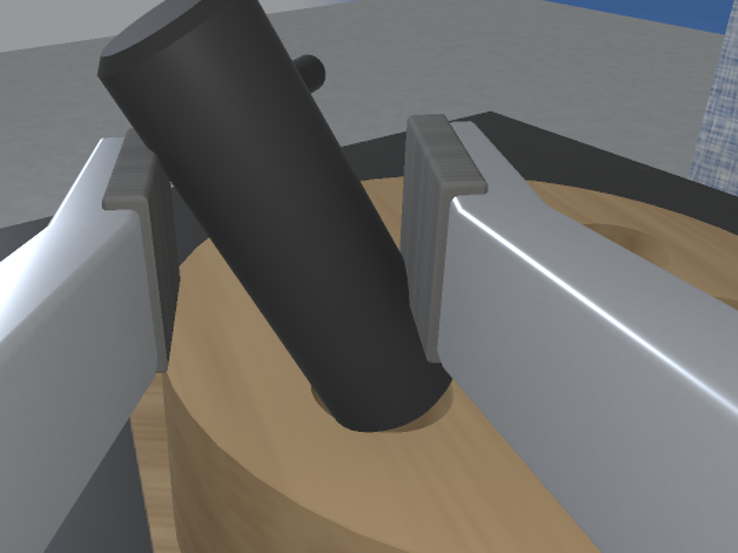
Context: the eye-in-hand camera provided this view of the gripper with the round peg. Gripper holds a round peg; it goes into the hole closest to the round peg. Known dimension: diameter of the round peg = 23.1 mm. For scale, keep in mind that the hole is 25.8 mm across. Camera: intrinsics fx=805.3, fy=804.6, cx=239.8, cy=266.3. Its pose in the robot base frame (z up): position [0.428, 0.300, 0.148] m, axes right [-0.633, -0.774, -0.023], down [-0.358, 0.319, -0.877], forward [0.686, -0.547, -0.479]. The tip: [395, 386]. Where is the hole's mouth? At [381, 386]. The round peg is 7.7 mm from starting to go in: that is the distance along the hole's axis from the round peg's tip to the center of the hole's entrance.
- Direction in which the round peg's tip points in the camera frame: [0.51, 0.75, 0.43]

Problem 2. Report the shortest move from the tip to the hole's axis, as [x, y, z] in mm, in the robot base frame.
[8.0, -6.1, 0.0]

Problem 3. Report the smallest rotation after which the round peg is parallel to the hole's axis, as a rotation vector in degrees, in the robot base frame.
[23, -18, 0]
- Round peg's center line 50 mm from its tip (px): [243, 144]
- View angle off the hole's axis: 53°

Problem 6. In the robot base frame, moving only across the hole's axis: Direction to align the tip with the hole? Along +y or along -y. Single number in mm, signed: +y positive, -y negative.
-6.1

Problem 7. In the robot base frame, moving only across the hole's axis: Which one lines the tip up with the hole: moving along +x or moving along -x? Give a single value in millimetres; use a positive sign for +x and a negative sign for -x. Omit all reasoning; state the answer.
+8.0

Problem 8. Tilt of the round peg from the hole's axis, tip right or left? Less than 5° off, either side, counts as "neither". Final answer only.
Right

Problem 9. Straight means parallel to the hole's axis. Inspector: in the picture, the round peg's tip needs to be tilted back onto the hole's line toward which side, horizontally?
Left
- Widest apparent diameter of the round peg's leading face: 115 px
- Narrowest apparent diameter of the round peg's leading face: 73 px

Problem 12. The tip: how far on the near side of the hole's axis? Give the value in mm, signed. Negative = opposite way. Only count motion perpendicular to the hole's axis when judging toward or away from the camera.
+9.8

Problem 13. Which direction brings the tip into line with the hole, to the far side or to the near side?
Far side

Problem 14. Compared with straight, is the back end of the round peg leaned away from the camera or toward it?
Toward the camera
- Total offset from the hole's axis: 10.1 mm
